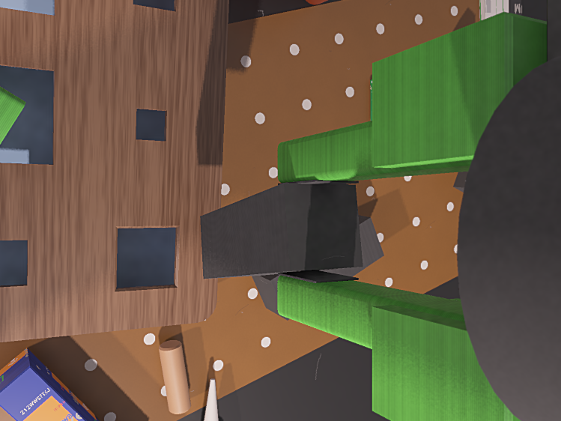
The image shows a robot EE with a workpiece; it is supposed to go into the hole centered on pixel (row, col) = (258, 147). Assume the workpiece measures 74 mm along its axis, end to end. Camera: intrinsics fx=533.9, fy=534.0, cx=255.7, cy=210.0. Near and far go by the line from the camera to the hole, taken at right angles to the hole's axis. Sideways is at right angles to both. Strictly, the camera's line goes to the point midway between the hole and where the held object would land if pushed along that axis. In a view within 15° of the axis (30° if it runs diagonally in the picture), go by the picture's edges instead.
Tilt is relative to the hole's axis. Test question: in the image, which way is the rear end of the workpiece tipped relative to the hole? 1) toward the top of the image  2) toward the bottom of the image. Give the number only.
1
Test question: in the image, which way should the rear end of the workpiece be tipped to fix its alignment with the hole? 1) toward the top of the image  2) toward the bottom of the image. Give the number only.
2
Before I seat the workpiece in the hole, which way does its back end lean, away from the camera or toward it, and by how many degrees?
Toward the camera, by 7 degrees.
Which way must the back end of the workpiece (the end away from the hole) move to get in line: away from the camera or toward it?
Away from the camera
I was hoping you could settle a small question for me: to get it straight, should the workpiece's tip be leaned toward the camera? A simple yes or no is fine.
Yes
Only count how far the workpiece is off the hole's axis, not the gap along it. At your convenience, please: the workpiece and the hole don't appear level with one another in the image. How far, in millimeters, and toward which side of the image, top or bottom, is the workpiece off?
Toward the top, 21.6 mm
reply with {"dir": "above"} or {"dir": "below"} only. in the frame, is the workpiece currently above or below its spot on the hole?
{"dir": "above"}
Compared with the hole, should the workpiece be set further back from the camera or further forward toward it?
Further forward
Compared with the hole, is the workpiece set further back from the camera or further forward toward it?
Further back
